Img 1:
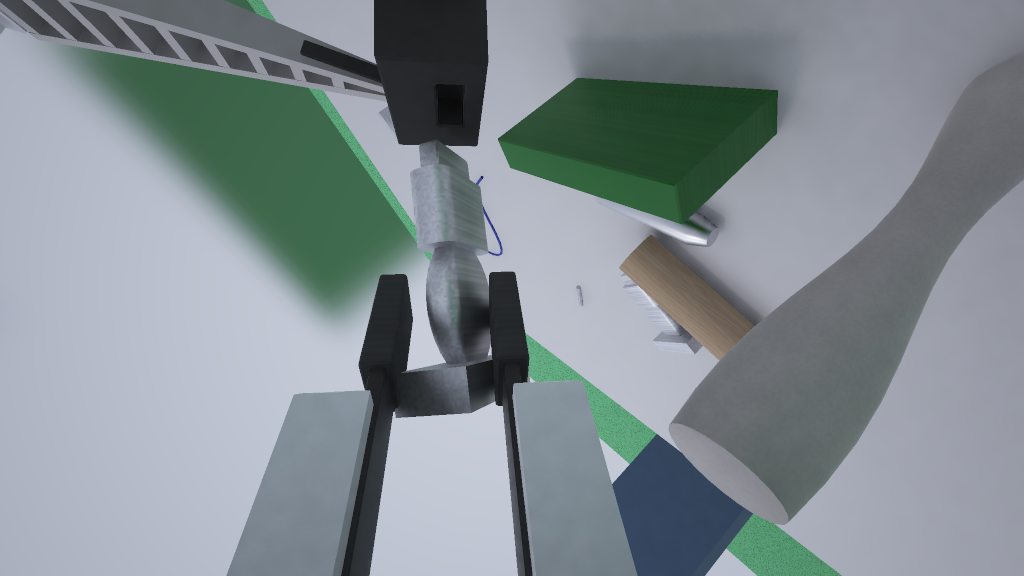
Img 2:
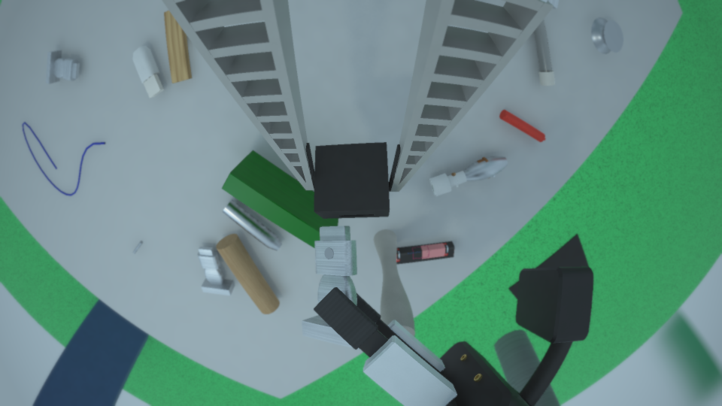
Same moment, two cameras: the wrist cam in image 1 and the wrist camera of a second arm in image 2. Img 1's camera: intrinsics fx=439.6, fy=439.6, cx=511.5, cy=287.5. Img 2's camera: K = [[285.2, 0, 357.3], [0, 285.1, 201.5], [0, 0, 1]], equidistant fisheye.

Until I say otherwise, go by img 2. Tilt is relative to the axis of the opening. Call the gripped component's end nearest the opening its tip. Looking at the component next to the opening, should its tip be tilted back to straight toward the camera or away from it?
Its tip should be tilted back away from the camera.

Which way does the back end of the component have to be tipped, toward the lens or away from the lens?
Toward the lens

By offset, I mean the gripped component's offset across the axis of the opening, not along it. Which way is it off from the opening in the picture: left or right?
Left
